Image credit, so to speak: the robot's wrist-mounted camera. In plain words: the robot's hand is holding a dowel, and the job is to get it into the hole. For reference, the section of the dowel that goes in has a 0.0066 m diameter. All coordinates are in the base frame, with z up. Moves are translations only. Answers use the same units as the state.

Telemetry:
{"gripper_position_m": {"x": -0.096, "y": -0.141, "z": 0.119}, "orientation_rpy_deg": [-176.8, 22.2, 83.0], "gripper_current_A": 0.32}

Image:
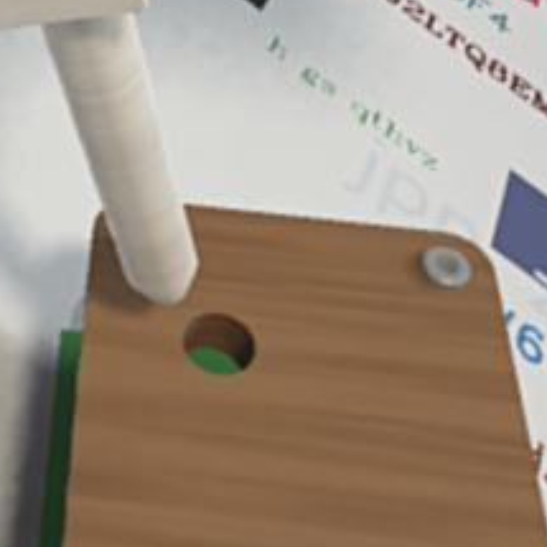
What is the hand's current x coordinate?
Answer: -0.096 m
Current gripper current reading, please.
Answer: 0.32 A
